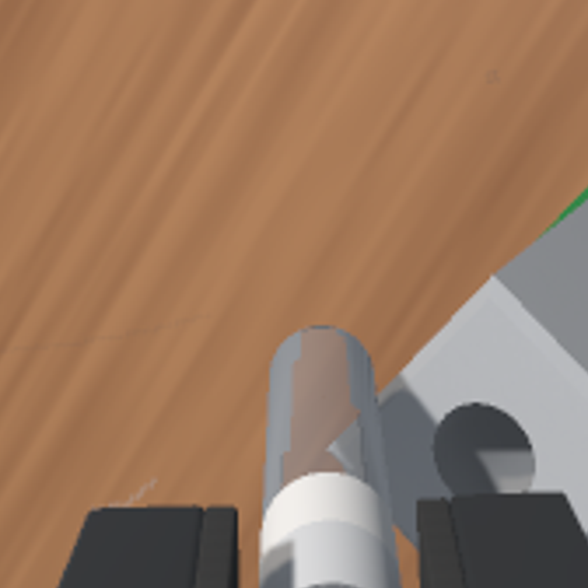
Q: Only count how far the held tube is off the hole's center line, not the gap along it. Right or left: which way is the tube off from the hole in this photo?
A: It's off to the left.
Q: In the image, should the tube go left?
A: No
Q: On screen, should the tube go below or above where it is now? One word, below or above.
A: below
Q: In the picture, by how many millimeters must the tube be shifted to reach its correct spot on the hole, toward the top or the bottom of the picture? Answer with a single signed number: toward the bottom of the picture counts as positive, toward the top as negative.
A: +9.6 mm
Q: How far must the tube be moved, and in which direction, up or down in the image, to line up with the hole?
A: 9.6 mm down
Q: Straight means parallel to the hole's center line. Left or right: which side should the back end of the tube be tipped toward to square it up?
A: Left
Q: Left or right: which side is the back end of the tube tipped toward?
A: Right
